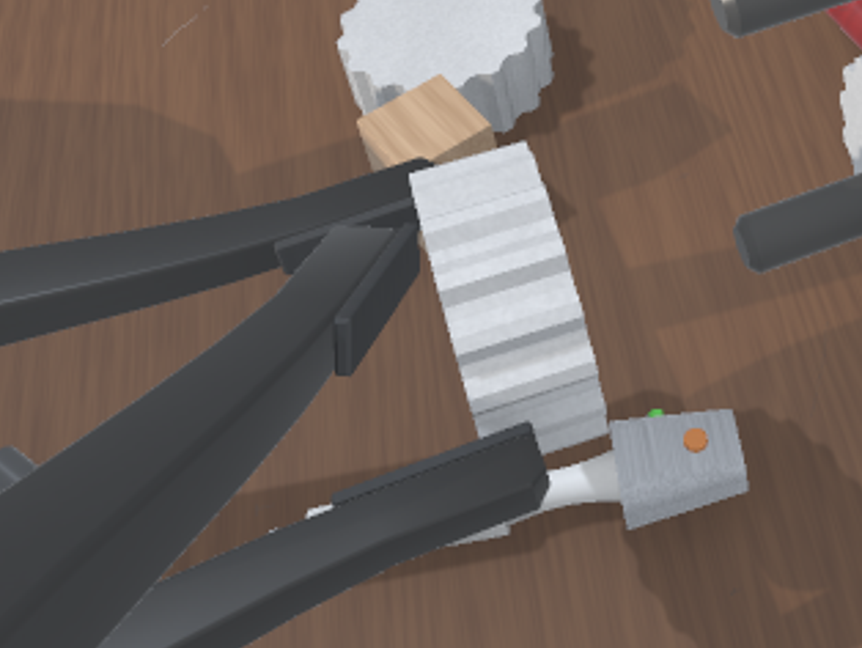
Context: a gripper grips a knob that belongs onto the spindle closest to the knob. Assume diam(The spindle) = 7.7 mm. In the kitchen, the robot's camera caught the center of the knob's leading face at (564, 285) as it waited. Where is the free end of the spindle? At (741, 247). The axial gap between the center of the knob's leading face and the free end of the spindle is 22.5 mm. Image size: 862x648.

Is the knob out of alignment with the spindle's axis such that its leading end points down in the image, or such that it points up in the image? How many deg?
down, 2.5°
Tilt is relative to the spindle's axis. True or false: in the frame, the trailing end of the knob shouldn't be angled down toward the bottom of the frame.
False
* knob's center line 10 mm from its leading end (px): (483, 311)
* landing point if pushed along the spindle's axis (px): (739, 224)
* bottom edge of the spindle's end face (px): (748, 268)
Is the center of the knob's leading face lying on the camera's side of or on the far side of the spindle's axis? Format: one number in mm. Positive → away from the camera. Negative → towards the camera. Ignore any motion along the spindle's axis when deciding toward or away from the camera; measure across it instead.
-3.8
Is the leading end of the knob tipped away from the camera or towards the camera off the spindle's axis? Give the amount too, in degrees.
towards, 0.9°
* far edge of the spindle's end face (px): (737, 248)
